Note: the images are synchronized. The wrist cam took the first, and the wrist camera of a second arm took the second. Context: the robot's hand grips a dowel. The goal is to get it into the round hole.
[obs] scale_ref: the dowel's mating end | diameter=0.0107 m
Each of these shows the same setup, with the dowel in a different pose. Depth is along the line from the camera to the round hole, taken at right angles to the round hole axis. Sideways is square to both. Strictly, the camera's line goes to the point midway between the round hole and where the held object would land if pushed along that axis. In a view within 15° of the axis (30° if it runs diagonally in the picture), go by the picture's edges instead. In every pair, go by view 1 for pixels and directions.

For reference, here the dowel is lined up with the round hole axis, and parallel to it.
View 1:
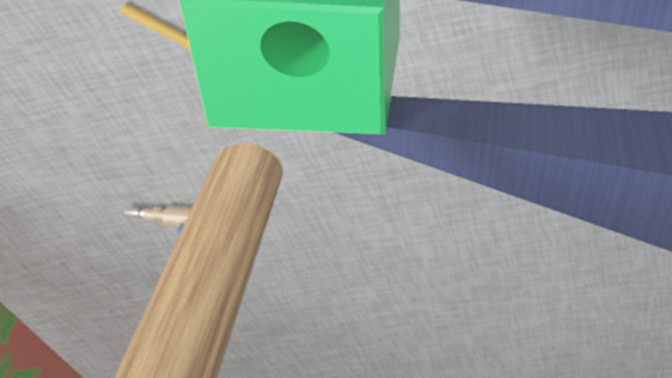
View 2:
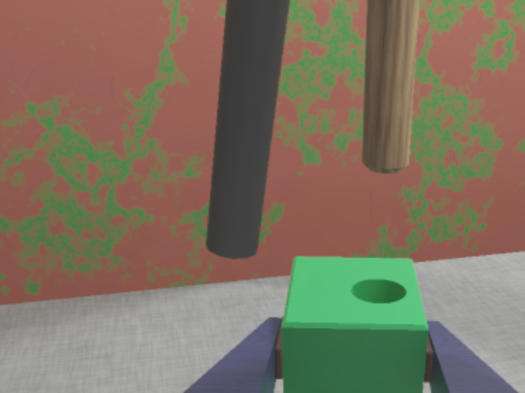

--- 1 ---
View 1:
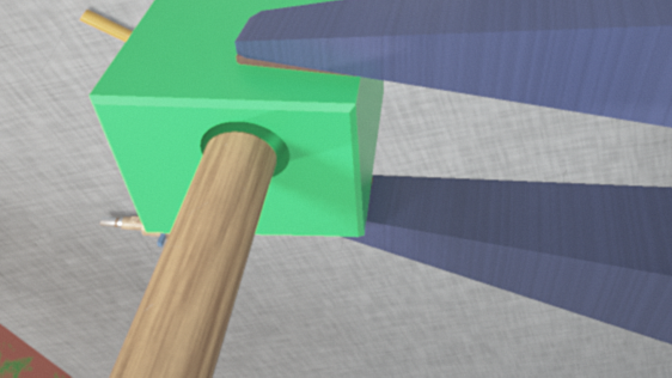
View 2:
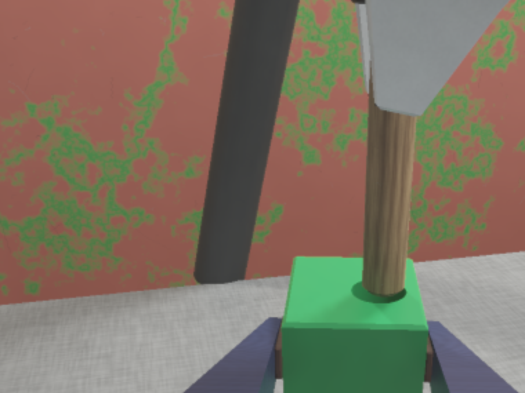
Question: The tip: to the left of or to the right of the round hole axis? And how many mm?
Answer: left, 0.4 mm
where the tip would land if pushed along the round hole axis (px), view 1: (244, 147)

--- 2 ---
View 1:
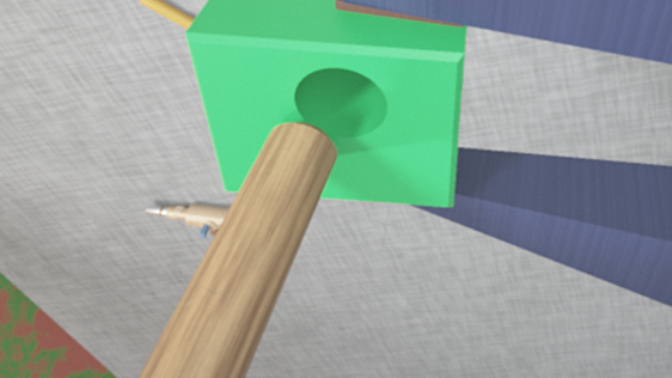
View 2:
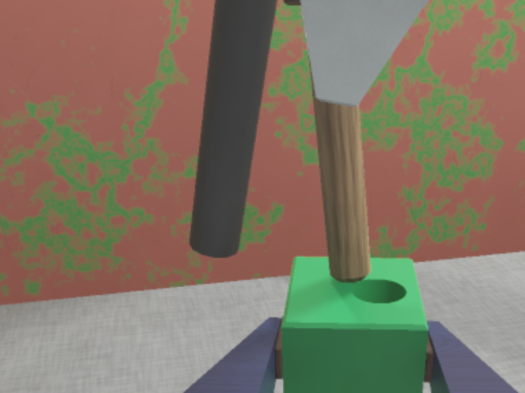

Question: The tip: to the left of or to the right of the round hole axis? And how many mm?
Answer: left, 3.1 mm

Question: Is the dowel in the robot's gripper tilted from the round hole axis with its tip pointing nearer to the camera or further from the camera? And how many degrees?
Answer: nearer, 8 degrees
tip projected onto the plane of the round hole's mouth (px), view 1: (308, 134)

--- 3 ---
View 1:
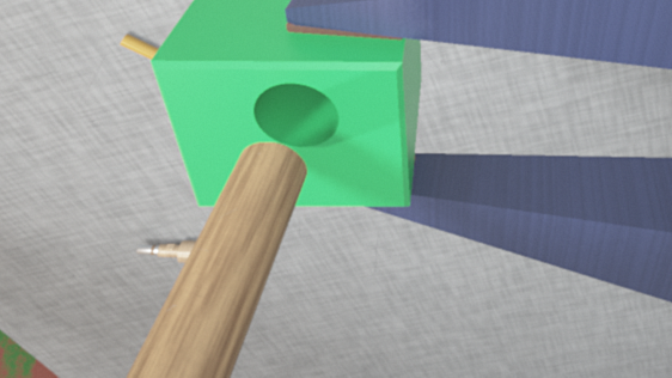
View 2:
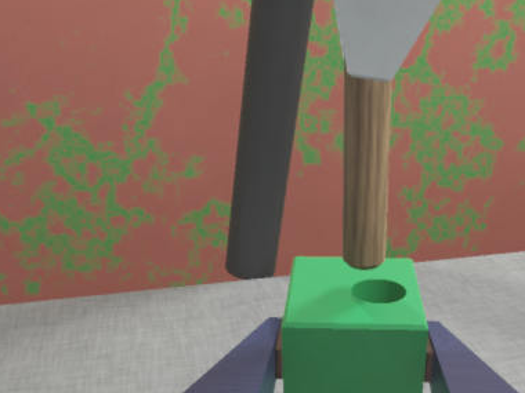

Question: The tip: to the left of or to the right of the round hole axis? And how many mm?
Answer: left, 0.7 mm

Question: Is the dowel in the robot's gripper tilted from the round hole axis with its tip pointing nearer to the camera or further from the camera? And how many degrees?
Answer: nearer, 2 degrees
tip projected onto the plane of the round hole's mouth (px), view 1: (285, 133)

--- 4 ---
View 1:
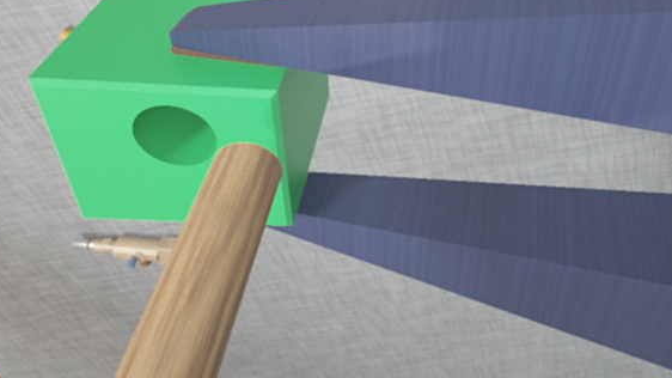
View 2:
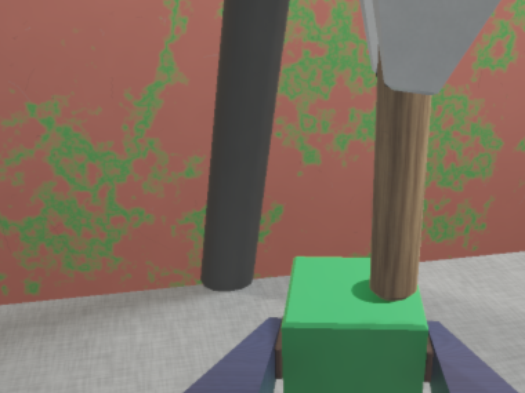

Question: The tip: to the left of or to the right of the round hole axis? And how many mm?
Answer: right, 12.5 mm

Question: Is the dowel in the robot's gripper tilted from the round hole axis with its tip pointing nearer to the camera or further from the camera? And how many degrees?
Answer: 0 degrees
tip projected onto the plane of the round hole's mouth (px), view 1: (262, 131)
